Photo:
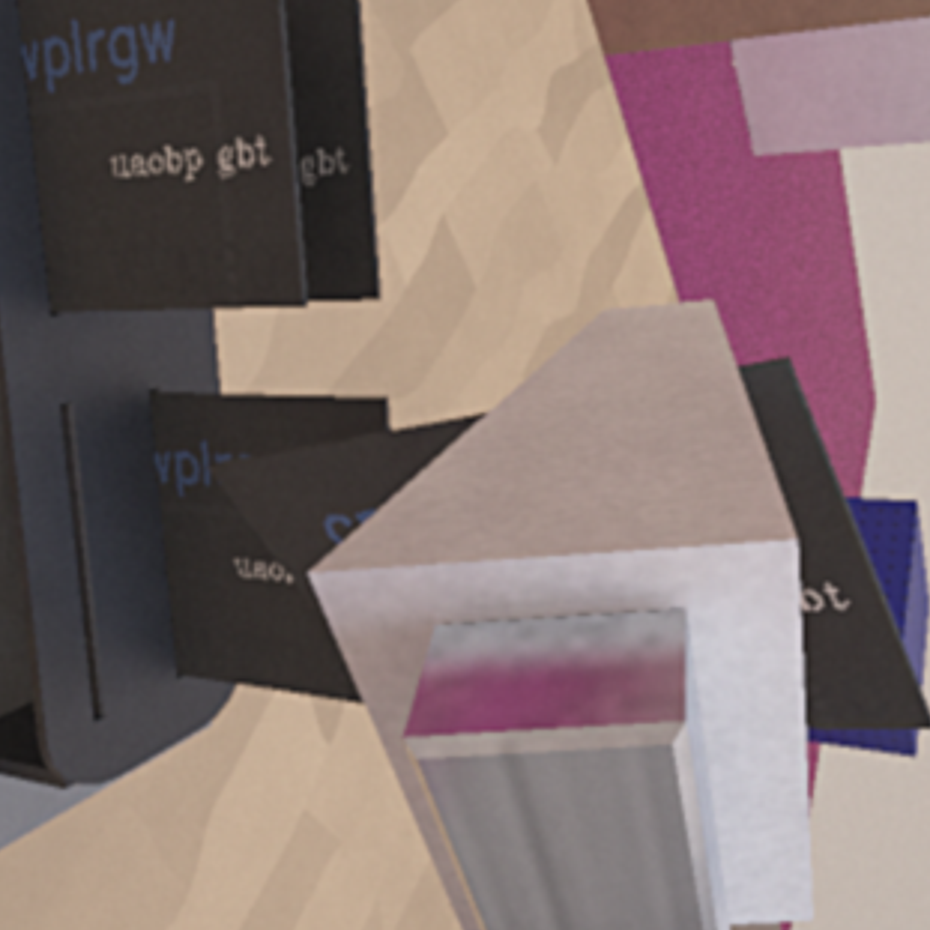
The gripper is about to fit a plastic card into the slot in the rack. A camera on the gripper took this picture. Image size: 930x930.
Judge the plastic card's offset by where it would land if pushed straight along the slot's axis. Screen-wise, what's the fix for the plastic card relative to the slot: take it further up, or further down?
Take it further up on the screen.
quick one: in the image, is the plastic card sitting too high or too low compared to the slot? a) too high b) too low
b
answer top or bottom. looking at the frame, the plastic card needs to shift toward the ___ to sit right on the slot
top
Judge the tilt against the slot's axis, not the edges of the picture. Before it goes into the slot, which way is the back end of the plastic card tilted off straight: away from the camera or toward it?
The back end is tilted 9° toward the camera.
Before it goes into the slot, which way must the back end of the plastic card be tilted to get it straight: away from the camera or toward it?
The back end must be tilted 9° away from the camera.
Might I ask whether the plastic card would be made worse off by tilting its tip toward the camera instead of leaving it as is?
No
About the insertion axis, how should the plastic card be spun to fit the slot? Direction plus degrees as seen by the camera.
CW 26°
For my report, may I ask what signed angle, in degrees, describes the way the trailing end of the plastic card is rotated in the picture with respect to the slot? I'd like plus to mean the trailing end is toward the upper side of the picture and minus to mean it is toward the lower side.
+8°
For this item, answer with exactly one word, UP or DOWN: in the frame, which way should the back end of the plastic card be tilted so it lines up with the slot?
DOWN
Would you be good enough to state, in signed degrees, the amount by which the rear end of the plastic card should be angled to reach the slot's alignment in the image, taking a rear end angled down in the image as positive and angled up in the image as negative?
+8°
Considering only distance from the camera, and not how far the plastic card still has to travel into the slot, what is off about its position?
It is too close to the camera
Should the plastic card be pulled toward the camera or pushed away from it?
pushed
